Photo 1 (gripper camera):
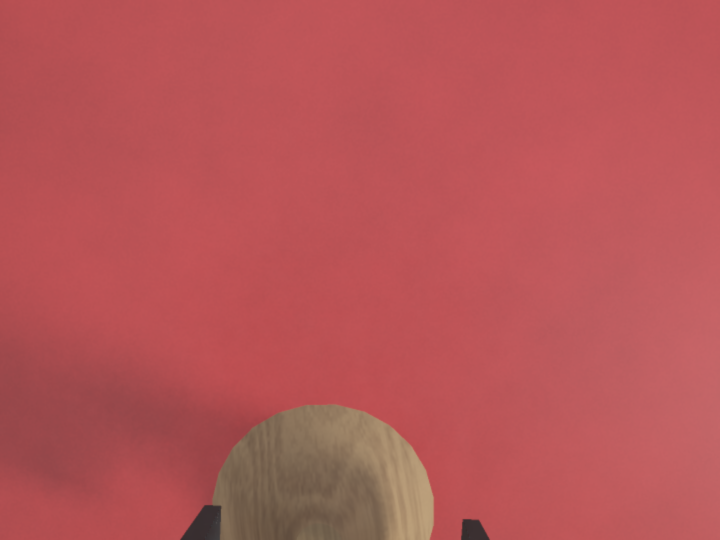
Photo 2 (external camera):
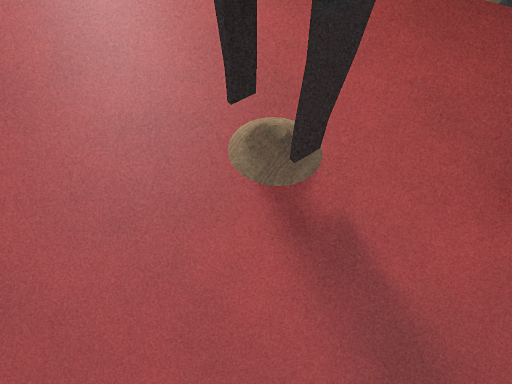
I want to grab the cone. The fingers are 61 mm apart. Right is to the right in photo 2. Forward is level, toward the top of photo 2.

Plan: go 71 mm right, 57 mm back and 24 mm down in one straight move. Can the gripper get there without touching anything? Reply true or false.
false
